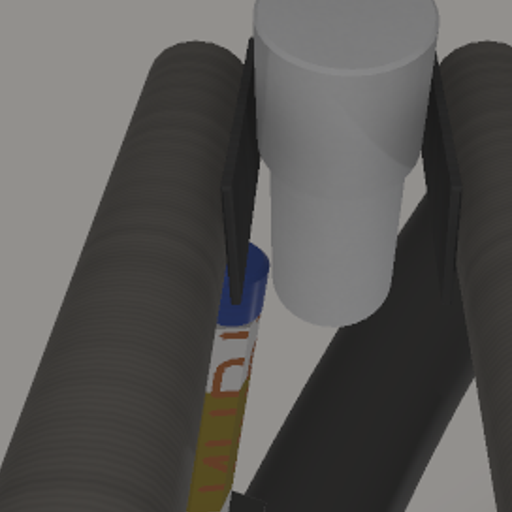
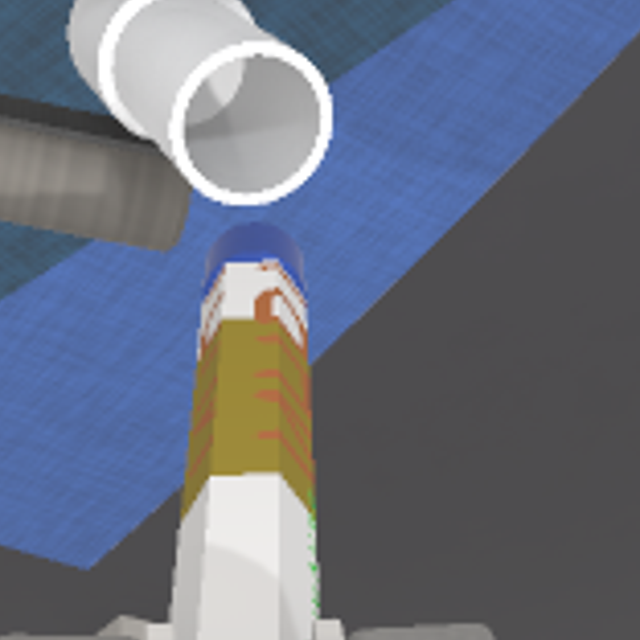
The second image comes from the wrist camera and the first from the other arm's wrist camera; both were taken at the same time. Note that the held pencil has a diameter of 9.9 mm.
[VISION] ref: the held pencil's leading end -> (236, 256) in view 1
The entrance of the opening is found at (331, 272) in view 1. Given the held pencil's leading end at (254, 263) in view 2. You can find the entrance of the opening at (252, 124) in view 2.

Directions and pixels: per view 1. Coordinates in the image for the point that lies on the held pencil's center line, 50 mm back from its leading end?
(201, 500)

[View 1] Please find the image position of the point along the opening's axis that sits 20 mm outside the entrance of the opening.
(327, 347)

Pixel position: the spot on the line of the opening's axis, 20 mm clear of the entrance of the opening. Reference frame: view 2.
(320, 183)

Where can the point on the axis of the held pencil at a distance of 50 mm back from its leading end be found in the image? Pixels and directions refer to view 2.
(246, 542)

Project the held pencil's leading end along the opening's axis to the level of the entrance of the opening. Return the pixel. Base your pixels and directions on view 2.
(250, 258)

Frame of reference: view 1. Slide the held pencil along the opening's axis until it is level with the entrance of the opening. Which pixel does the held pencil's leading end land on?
(236, 250)

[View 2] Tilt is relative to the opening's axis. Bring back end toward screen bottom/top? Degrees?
Toward screen top, 3.4°

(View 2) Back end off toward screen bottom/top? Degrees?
Toward screen bottom, 3.4°

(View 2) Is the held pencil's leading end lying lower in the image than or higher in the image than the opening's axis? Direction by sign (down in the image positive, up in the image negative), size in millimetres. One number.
14

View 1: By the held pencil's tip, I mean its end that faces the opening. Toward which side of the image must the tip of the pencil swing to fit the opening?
Left

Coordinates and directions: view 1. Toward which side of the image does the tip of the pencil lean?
Right

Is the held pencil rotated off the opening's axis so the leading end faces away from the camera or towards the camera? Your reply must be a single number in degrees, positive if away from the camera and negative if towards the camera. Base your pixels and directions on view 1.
16.0
